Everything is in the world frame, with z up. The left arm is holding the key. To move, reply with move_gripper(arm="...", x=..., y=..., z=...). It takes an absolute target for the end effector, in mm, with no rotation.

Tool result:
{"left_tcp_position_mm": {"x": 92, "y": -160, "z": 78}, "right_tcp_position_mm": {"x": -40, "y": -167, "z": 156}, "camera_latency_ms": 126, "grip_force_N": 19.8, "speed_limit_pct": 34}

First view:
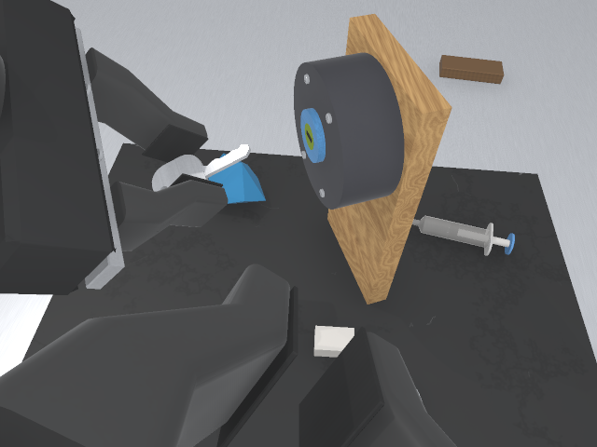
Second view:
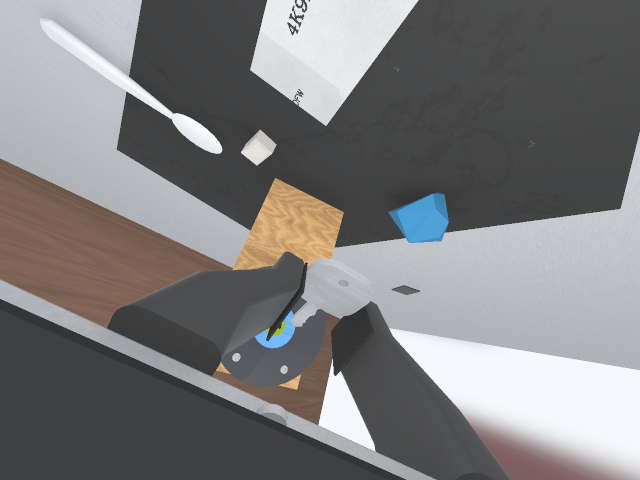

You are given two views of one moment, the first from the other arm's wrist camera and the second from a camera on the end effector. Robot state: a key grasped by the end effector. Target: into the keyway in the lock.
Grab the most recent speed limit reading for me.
34%
